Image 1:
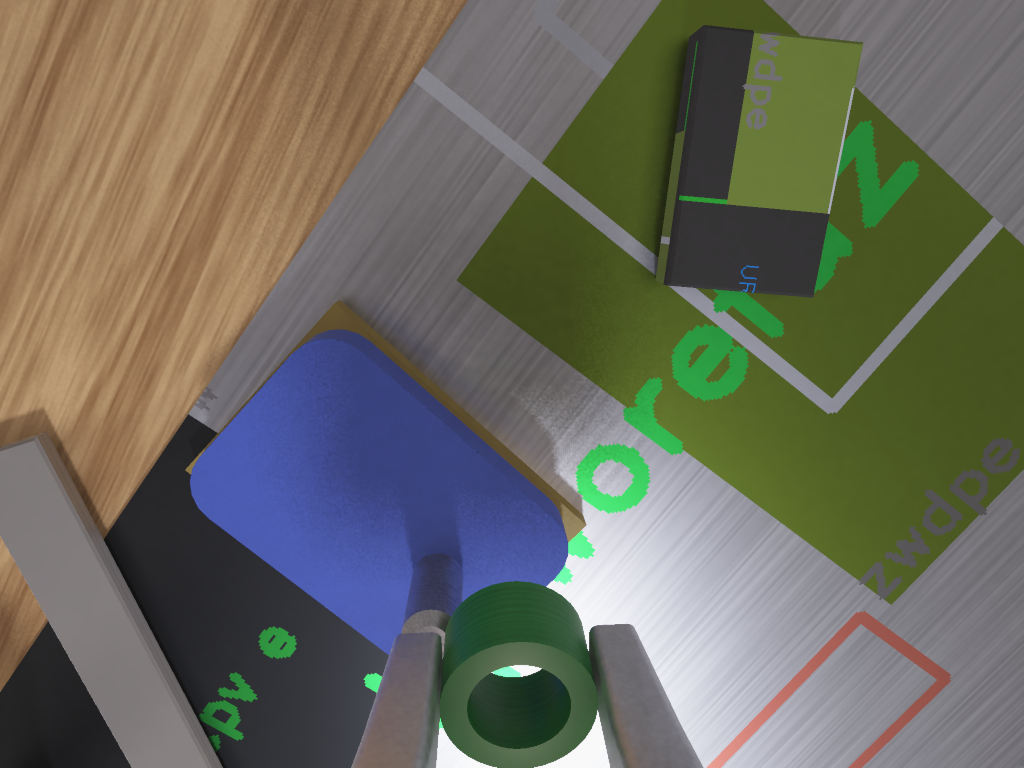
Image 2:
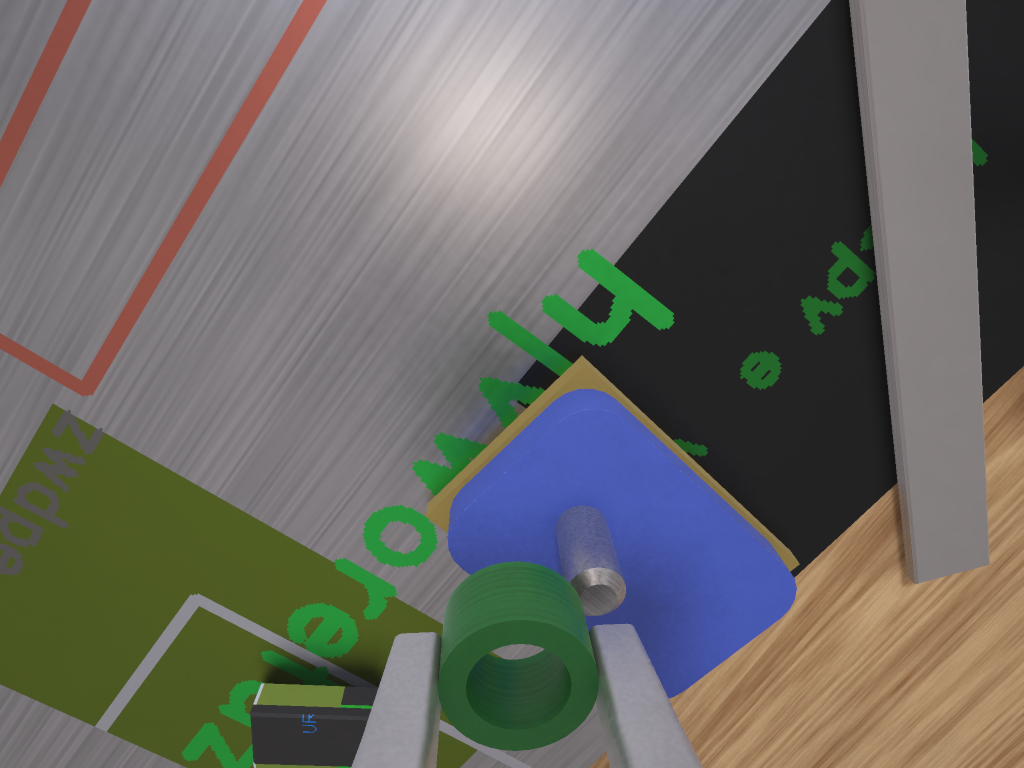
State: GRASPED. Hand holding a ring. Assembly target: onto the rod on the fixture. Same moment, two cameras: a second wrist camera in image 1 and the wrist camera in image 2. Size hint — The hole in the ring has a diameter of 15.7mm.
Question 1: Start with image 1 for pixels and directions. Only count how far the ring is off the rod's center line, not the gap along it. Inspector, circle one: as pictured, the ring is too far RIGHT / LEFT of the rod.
Right

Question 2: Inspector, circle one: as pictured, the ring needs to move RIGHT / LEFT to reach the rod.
Left

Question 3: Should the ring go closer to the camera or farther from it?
Farther

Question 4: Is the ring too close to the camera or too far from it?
Too close

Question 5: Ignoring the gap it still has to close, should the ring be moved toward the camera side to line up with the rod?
No

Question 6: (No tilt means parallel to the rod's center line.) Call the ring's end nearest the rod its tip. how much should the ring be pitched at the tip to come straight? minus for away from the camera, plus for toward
-4°

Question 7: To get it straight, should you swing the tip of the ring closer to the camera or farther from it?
farther

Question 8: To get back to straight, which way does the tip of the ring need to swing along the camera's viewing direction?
Away from the camera
